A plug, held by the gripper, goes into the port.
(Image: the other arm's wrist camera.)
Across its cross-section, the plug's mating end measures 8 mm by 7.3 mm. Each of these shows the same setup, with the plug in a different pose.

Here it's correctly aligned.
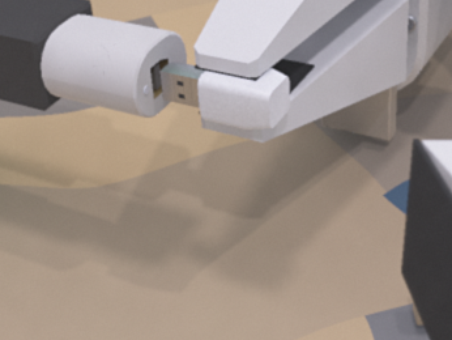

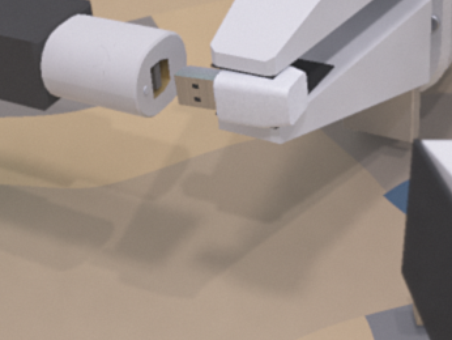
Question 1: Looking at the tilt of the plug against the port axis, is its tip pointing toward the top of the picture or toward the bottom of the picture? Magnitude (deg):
4 degrees down
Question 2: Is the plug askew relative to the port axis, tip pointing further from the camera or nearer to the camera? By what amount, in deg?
1 degree further
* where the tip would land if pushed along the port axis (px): x=157, y=77
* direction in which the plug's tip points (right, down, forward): [-0.86, -0.15, 0.49]
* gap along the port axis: 7 mm

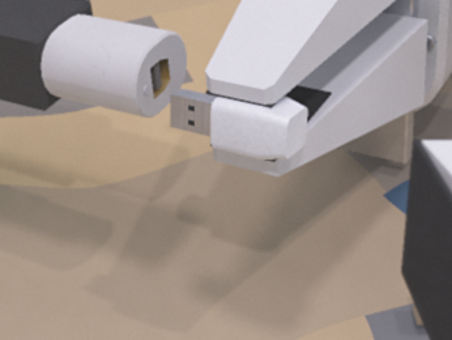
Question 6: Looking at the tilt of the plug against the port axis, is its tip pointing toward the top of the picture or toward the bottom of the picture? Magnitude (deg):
0 degrees
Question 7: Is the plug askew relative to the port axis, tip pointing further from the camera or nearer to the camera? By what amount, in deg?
0 degrees
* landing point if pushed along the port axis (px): x=135, y=95
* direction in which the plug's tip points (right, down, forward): [-0.85, -0.22, 0.48]
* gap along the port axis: 12 mm

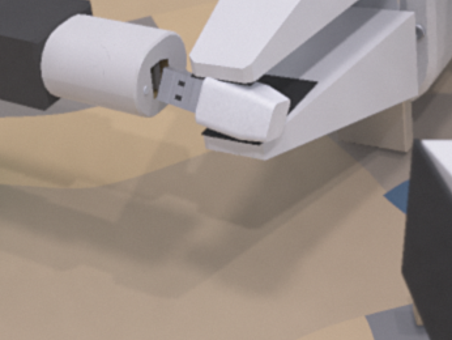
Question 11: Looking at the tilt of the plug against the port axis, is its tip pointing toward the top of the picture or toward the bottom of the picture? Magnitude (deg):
6 degrees up
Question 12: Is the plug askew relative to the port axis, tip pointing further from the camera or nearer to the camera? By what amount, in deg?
5 degrees nearer
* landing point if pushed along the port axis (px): x=157, y=79
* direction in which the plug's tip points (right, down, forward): [-0.86, -0.32, 0.40]
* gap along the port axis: 3 mm

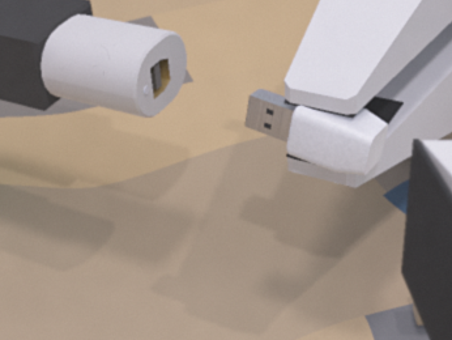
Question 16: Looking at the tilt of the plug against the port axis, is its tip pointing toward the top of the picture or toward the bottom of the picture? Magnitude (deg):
7 degrees up
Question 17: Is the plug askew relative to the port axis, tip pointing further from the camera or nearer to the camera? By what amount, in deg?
3 degrees nearer
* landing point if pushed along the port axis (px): x=152, y=82
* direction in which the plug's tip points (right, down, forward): [-0.84, -0.34, 0.42]
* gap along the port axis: 28 mm

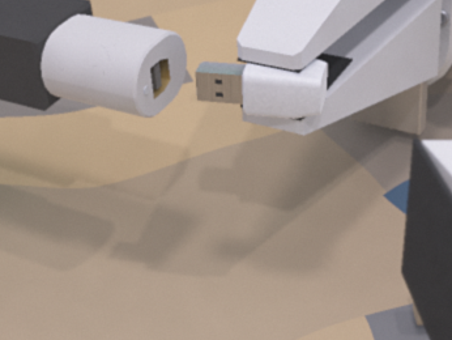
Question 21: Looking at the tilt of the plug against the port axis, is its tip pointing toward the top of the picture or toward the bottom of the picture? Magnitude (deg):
7 degrees down
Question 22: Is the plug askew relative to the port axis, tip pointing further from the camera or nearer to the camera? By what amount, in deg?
13 degrees nearer
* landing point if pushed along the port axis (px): x=166, y=71
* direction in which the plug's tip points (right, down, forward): [-0.96, -0.09, 0.27]
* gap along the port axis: 9 mm

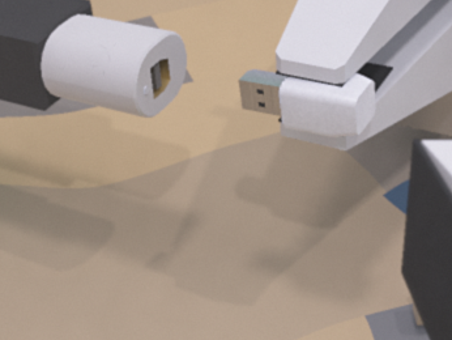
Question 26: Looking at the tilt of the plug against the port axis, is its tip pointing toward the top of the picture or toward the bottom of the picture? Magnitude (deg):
2 degrees down
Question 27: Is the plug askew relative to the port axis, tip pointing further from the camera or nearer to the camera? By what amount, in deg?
3 degrees further
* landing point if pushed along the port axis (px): x=169, y=70
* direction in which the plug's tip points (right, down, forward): [-0.83, -0.19, 0.52]
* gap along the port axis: 22 mm

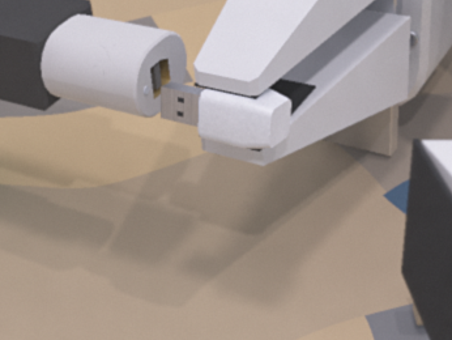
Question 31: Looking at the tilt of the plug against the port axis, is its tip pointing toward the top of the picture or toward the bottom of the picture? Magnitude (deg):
0 degrees
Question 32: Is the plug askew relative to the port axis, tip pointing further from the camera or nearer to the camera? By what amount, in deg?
0 degrees
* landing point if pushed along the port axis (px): x=152, y=94
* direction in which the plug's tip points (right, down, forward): [-0.85, -0.22, 0.48]
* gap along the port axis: 5 mm
